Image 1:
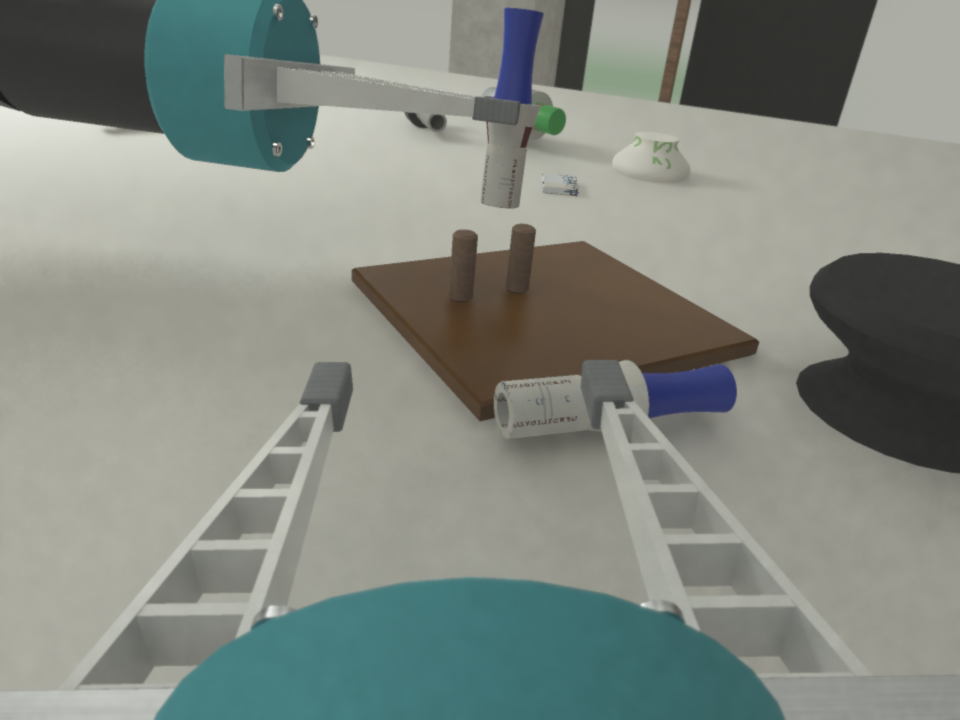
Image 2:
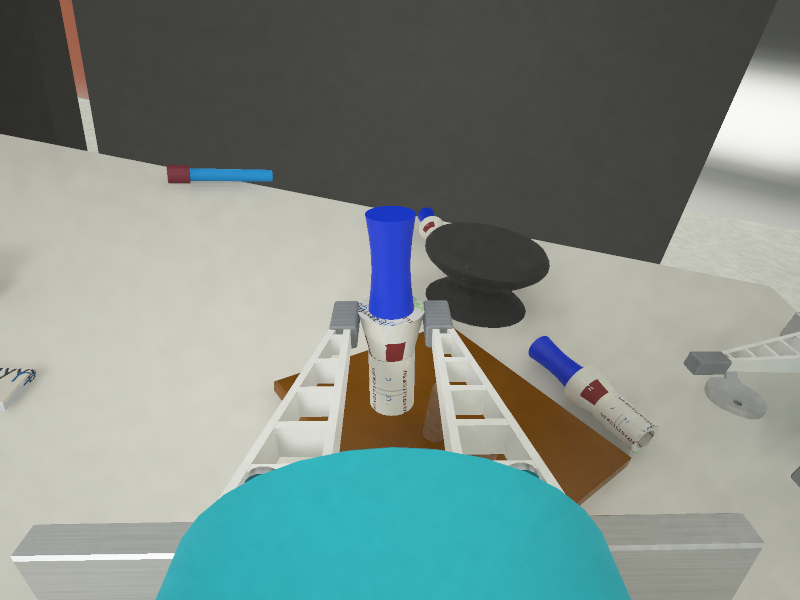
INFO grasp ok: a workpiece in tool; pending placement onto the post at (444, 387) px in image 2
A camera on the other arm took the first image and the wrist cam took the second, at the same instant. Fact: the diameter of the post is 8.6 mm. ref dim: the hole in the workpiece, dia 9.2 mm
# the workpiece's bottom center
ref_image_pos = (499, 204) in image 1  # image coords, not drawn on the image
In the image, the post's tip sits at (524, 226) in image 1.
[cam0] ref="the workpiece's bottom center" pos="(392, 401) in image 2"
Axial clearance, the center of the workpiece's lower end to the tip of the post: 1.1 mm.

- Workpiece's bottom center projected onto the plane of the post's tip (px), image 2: (391, 403)
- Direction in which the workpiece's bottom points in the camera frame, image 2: [0.00, 0.88, 0.48]
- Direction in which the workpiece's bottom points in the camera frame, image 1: [-0.12, 0.92, 0.37]
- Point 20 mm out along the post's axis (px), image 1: (531, 169)
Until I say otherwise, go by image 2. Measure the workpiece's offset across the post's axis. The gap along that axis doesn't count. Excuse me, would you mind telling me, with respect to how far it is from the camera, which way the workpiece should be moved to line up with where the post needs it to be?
Farther from the camera
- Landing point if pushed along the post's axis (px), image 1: (499, 207)
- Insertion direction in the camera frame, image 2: [-0.13, 0.86, 0.49]
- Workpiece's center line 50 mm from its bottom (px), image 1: (517, 59)
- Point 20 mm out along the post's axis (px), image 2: (454, 341)
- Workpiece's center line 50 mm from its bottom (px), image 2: (390, 265)
